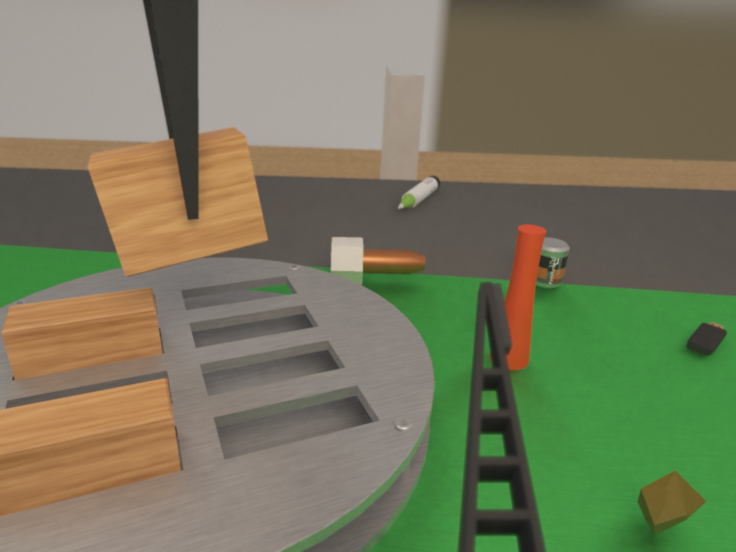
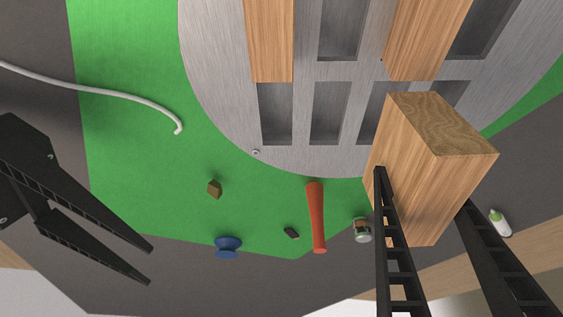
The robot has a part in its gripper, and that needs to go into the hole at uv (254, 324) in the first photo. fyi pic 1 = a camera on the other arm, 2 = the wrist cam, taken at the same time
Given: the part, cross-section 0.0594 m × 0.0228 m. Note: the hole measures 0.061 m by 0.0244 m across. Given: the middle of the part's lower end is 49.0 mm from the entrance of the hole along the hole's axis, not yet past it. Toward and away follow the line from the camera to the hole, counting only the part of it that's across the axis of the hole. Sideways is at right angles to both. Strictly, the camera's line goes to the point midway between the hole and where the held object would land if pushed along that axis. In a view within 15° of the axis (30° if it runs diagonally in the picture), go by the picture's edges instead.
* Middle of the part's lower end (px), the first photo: [196, 250]
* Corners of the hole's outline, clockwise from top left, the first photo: [189, 323], [304, 304], [318, 326], [195, 348]
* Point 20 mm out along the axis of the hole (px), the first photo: [252, 289]
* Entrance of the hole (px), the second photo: [380, 116]
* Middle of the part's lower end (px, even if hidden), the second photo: [392, 141]
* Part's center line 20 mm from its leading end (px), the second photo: [408, 166]
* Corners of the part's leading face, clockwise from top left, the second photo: [388, 93], [431, 91], [396, 177], [363, 178]
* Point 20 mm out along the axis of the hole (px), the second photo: [386, 136]
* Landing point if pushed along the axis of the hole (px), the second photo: [373, 87]
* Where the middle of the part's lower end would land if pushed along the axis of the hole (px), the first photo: [206, 345]
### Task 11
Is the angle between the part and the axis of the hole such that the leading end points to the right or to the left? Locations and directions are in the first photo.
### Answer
Right
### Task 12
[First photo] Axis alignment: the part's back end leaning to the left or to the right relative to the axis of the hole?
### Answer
Left
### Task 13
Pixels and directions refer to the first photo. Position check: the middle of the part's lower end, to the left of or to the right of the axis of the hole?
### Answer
Left
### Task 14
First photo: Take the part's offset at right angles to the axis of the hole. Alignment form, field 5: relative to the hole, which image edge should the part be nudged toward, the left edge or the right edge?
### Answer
Right edge
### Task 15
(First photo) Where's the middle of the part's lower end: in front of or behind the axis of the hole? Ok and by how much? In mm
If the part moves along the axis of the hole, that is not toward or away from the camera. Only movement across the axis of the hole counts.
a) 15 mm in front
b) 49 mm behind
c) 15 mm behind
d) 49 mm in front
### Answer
a
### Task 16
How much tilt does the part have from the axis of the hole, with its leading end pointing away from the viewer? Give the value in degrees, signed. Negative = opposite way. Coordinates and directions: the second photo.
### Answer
+5.8
